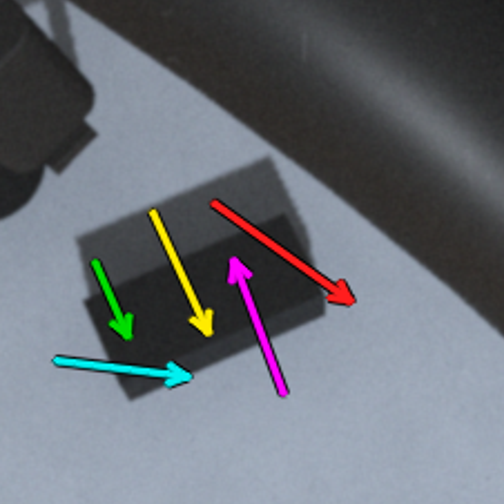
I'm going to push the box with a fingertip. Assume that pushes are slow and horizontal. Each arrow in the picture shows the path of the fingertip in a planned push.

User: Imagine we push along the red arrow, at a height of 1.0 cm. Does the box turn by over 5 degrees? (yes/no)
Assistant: yes
